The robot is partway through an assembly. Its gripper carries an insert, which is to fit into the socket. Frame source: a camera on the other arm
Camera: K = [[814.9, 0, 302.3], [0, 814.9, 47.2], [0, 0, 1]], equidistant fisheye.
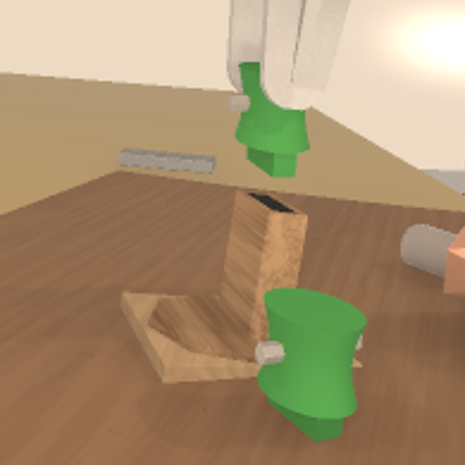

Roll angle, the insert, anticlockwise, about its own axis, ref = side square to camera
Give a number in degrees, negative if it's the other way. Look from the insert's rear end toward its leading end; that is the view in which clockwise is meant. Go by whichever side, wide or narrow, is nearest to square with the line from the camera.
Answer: +21

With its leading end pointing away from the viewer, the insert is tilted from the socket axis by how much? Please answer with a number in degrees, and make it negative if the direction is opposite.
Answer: +6

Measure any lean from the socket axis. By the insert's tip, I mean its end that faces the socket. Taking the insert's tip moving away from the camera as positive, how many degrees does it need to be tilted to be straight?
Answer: -6°

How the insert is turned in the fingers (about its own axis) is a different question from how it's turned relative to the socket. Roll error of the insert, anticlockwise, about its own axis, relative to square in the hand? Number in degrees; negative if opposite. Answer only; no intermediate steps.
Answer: +2

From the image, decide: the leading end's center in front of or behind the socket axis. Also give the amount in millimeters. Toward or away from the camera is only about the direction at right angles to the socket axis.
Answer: Hard to tell from this view: probably between 9.0 mm in front and 10.0 mm behind. I'd look again from closer, or from another side.

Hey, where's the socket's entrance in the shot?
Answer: [270, 202]

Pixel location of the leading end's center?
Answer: [269, 167]

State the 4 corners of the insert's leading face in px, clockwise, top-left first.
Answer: [247, 158], [267, 158], [294, 177], [272, 178]

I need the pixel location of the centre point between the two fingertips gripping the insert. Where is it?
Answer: [269, 101]

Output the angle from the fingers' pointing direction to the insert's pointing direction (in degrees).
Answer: 8°

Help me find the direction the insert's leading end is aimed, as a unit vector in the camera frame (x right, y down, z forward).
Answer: [-0.07, 0.99, 0.10]

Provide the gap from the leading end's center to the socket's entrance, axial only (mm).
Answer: 11.6 mm

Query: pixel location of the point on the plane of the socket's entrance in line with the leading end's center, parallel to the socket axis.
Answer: [264, 202]

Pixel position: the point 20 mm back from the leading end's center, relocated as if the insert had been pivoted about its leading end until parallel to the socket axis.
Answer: [279, 107]

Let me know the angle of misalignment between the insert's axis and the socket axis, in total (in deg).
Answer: 8°
